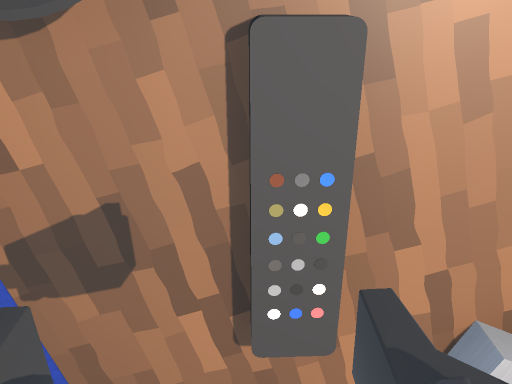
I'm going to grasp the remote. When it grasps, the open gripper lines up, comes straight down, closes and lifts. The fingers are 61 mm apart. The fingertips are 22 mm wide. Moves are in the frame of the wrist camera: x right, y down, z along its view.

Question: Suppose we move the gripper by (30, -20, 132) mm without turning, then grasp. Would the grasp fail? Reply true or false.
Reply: false

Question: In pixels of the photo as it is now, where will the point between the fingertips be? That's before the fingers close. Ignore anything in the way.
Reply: (293, 210)

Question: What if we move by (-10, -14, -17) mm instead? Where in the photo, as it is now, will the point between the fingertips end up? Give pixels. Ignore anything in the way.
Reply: (126, 293)
